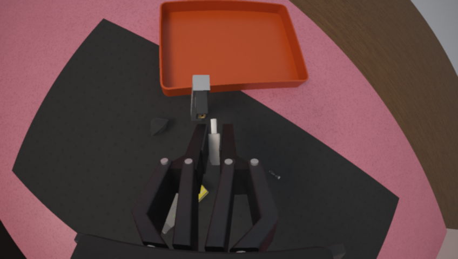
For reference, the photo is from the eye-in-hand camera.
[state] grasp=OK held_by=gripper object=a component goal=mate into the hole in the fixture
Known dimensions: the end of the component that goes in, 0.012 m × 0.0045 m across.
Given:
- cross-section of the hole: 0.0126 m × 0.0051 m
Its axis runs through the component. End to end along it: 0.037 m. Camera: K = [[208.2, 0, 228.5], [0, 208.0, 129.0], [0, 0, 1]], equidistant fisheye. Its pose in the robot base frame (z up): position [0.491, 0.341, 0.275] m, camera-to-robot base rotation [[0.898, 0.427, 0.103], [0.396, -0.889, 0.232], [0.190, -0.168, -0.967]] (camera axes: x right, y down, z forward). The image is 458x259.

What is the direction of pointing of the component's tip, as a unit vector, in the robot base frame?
[-0.47, 0.88, 0.11]

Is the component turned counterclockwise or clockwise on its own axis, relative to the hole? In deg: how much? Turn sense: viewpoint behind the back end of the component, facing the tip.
Can't tell exactly from this view: probably between 6 degrees clockwise and 26 degrees counterclockwise. A closer look or another angle would help.

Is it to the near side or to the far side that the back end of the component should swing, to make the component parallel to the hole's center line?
Near side

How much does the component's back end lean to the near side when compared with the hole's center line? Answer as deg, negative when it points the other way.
-7

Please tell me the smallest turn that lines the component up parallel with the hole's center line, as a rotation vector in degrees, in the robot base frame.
[-6, -3, 0]

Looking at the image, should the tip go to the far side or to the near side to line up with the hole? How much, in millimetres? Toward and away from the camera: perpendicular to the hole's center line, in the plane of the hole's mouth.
Can't tell exactly from this view: somewhere between 7.0 mm to the near side and 8.0 mm to the far side. I'd look again from closer, or from another side.

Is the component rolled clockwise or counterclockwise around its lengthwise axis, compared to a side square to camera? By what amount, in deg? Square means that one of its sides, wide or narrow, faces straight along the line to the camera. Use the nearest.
Unclear from this view: probably between 12 degrees clockwise and 20 degrees counterclockwise. A closer look or another angle would help.

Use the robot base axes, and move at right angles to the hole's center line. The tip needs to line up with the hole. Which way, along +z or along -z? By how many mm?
Unclear from this view: somewhere between 9.0 mm -z and 6.0 mm +z. A closer look or another angle would help.

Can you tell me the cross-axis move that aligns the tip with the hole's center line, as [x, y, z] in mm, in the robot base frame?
[-8.6, -4.6, -2.6]

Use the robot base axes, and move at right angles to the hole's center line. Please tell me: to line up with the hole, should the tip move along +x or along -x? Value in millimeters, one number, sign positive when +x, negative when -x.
-8.6

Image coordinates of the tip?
(214, 119)

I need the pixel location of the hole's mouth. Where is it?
(201, 116)

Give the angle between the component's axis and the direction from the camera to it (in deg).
84

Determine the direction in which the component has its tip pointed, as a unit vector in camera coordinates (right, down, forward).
[-0.05, -1.00, 0.05]

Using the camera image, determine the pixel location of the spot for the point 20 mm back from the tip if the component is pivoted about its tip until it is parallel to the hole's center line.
(215, 143)

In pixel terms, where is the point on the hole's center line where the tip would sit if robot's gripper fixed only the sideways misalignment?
(201, 120)

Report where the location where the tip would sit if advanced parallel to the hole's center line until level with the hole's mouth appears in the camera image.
(213, 115)
